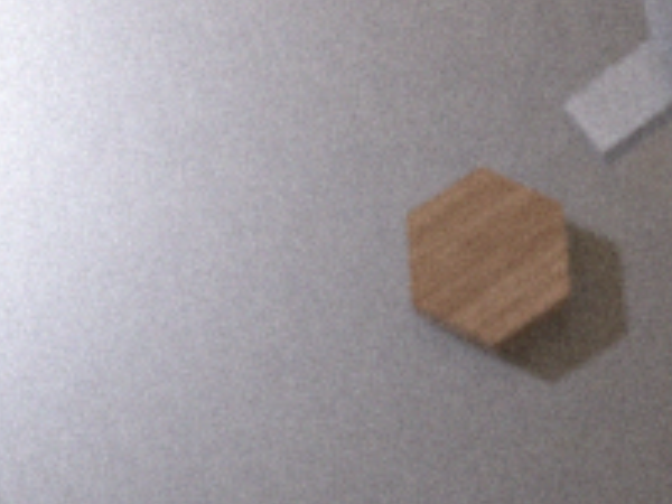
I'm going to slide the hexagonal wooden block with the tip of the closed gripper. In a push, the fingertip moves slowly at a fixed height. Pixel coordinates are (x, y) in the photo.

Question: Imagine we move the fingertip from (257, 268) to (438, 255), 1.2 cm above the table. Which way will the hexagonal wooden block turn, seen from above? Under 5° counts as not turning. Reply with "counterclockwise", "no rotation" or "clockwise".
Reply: no rotation
